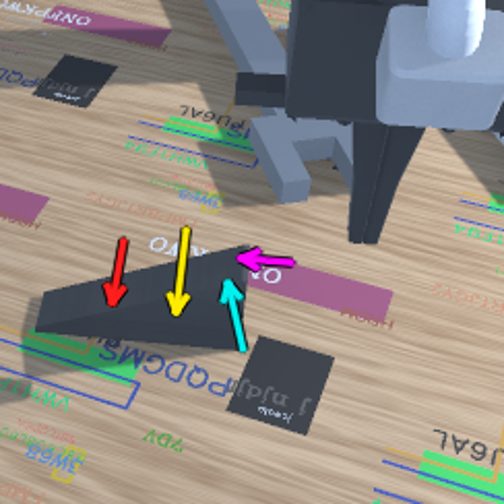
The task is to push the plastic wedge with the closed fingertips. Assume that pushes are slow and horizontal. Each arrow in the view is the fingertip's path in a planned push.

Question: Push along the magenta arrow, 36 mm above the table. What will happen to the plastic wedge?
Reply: It slides along with almost no turn.
